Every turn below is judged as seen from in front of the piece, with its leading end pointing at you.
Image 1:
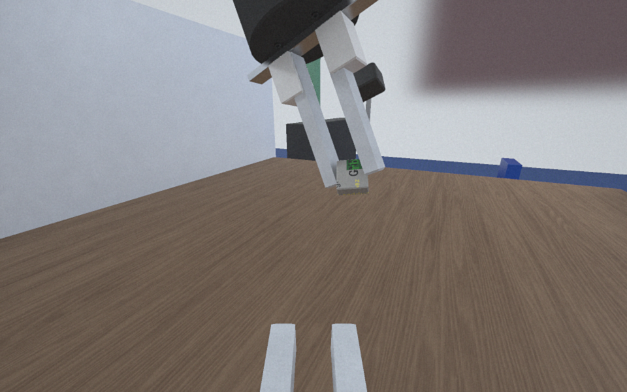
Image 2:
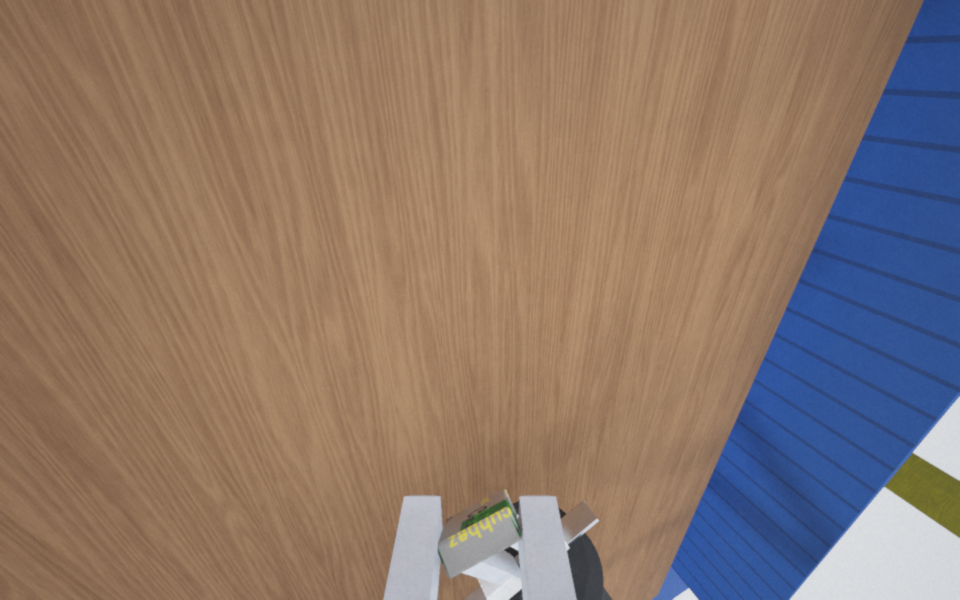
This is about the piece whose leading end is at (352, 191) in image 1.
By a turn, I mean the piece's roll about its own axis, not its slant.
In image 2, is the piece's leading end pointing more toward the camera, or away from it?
away
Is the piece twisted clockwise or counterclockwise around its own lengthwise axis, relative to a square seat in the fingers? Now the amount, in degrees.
clockwise, 26°
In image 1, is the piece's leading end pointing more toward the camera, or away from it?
toward
